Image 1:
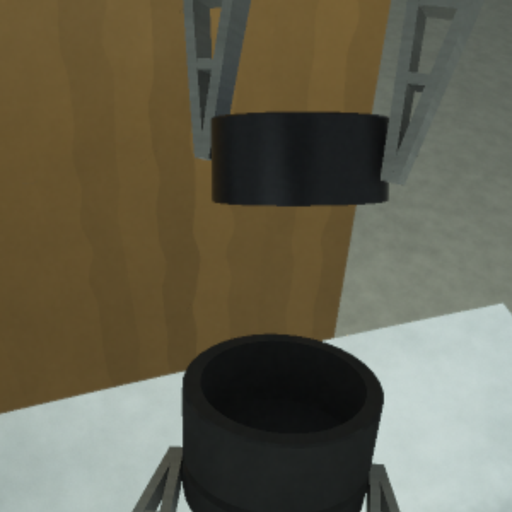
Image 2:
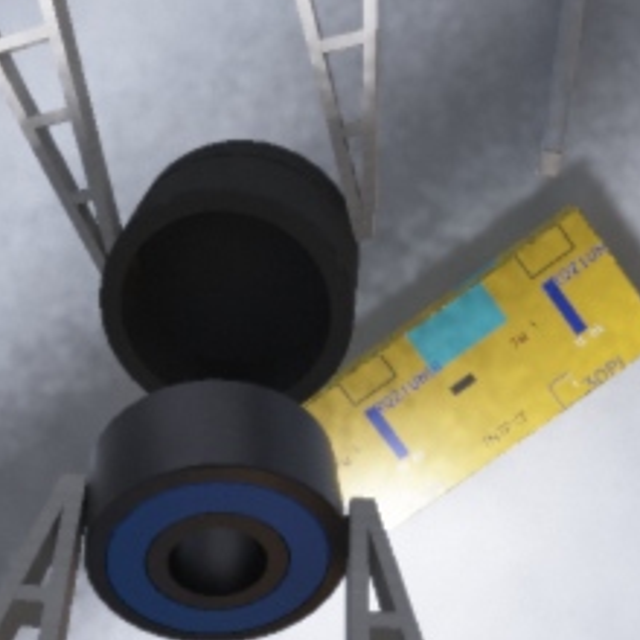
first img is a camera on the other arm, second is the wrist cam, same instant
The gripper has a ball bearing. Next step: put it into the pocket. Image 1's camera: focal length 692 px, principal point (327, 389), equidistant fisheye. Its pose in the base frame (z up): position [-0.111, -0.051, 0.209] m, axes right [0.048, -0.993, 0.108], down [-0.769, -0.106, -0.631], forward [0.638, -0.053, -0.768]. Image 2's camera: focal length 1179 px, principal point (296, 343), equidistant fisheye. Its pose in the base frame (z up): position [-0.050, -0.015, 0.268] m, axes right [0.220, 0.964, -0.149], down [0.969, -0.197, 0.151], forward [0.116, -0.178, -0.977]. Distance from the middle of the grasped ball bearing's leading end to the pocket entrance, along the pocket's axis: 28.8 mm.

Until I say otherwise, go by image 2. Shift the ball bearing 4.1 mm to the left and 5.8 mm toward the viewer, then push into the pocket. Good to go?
Not yet. Tilt the ball bearing's rear end 12° to the left and 8° toward the viewer, pivoting on its leading end. Then make that move, and slide it straight in.
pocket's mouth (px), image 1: (284, 382)
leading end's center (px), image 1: (300, 198)
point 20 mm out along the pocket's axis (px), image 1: (295, 270)
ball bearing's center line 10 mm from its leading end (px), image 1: (300, 133)
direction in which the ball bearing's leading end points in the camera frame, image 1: [-0.01, 0.94, 0.34]
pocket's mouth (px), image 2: (224, 311)
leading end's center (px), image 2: (212, 477)
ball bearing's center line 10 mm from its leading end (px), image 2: (216, 543)
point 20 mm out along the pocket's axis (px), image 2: (201, 383)
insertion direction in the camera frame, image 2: [0.08, -0.43, 0.90]
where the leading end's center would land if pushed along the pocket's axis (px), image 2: (244, 359)
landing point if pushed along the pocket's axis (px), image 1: (283, 359)
